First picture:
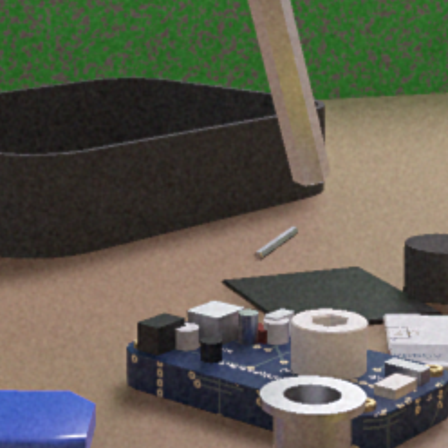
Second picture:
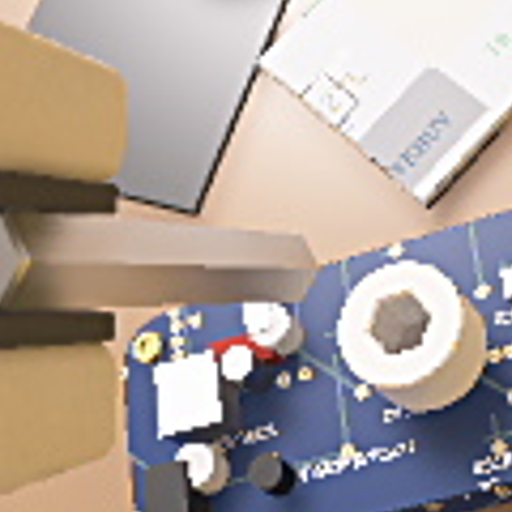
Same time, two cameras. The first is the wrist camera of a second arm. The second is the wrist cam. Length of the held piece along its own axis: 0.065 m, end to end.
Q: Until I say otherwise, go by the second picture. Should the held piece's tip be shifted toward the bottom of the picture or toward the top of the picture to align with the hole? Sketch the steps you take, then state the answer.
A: Tip at (285, 267), hole at (398, 323)
Gap along the axis ≈ 34.3 mm
Pushed straight in, it lands at (391, 360)
Its miss has a component of 35.8 px toward the bottom of the picture
Scale that way ≈ 7.06 px/mm
Offset = 35.8 / 7.06 = 5.1 mm
=> Up

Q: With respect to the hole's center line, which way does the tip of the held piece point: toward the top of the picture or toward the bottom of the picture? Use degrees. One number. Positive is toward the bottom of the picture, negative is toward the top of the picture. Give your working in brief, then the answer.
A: Tip at (285, 267)
50 mm back along its center line: (71, 261)
If it were straight, that would be at (54, 62)
The difference has a component of 188.4 px toward the bottom of the picture
At about 10.58 px/mm, that's 188.4 / 10.58 = 17.8 mm
Its rear end leans asin(17.8 / 50) = 21° that way, so its tip points toward the top of the picture
=> -21

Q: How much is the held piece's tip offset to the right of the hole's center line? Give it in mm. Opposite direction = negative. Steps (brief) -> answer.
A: Tip at (285, 267), hole at (398, 323)
Gap along the axis ≈ 34.3 mm
Pushed straight in, it lands at (391, 360)
Its miss has a component of 6.9 px left
Scale that way ≈ 7.04 px/mm
Offset = 6.9 / 7.04 = 1.0 mm
=> -1.0

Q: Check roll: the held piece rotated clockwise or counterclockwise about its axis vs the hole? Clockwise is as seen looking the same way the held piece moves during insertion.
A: Clockwise

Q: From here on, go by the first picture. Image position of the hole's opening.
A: (329, 320)

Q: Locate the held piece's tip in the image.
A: (312, 177)

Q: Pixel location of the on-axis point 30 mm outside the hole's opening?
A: (331, 193)

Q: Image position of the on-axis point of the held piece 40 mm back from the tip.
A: (273, 18)

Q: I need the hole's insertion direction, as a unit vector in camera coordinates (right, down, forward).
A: [0.00, 0.99, 0.15]

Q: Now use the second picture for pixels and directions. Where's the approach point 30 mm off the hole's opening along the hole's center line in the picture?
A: (310, 239)

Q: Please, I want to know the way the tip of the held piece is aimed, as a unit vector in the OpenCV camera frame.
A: [0.24, 0.01, 0.97]

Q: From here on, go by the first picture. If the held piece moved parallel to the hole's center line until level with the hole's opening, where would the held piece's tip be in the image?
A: (310, 323)
